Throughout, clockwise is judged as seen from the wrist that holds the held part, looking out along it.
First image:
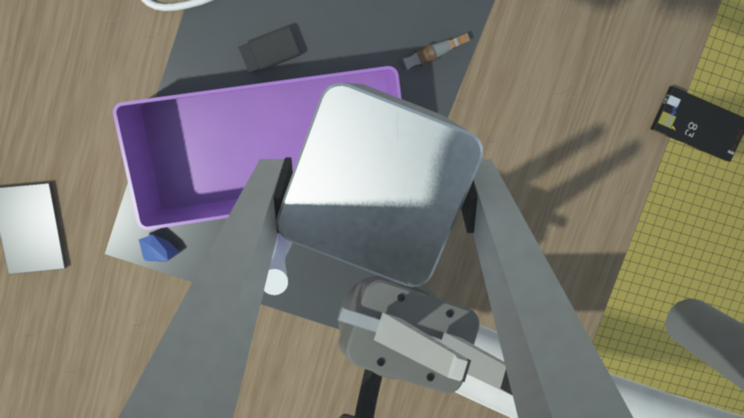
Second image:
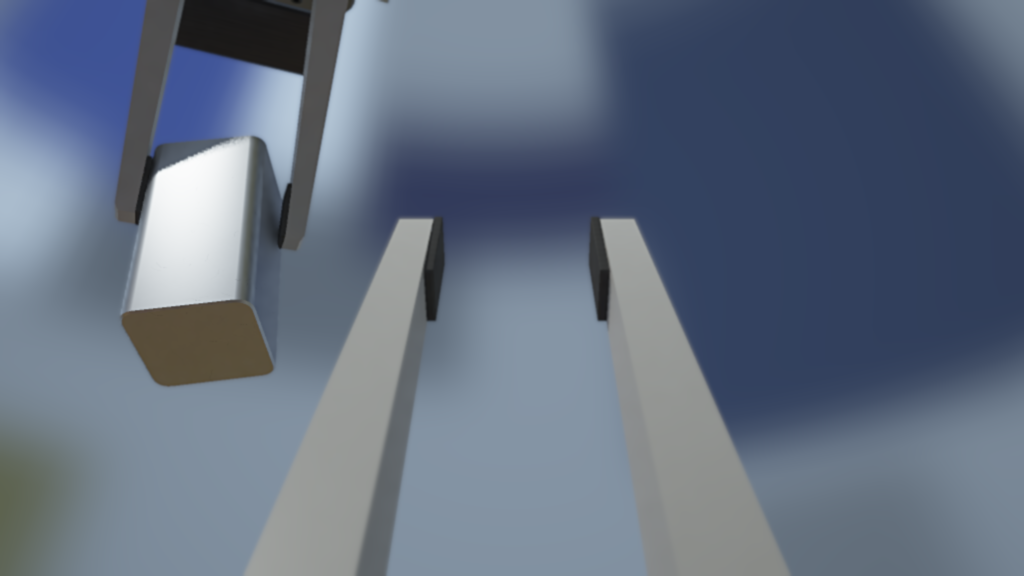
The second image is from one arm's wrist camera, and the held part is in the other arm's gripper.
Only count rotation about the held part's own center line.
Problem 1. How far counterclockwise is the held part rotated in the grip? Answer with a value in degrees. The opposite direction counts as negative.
-21

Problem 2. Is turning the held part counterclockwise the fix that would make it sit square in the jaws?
Yes
